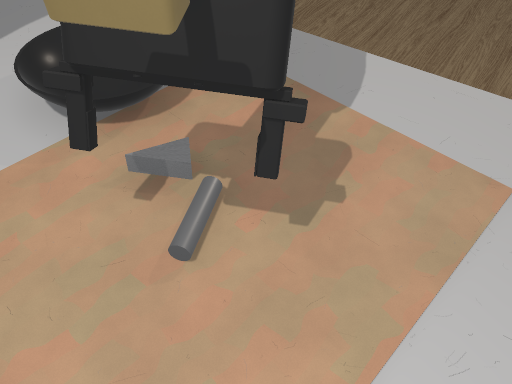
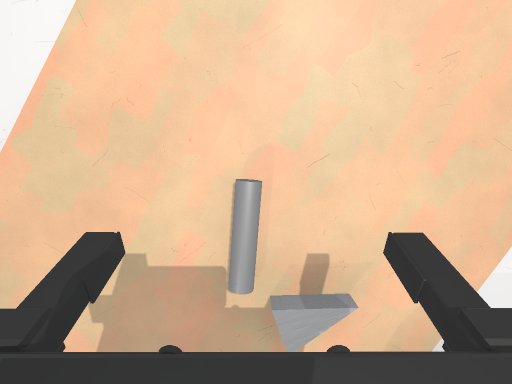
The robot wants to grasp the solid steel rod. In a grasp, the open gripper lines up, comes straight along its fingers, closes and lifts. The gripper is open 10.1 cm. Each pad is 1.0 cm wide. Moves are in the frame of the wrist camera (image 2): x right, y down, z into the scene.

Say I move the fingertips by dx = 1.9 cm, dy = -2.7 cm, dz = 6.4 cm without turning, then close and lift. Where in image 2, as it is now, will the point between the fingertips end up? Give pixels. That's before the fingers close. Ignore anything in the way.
(286, 180)

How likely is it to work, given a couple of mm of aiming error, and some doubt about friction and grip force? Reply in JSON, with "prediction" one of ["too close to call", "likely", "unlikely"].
{"prediction": "unlikely"}

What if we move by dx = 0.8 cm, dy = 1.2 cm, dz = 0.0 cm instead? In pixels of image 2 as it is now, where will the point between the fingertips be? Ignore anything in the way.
(275, 273)

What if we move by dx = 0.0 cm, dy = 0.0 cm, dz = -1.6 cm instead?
(254, 251)

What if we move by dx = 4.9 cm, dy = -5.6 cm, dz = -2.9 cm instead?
(427, 62)
